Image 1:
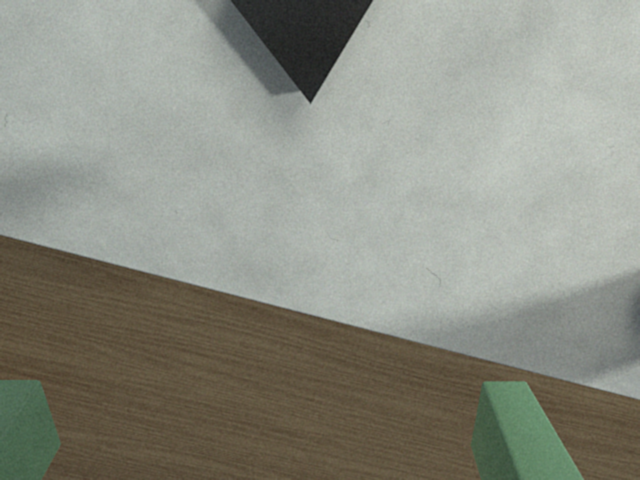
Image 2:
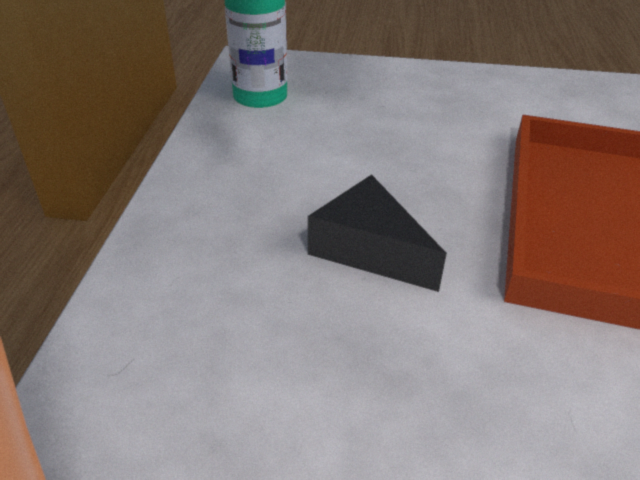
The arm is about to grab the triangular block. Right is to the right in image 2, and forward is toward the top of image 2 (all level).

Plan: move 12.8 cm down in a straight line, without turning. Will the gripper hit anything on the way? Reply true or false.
false
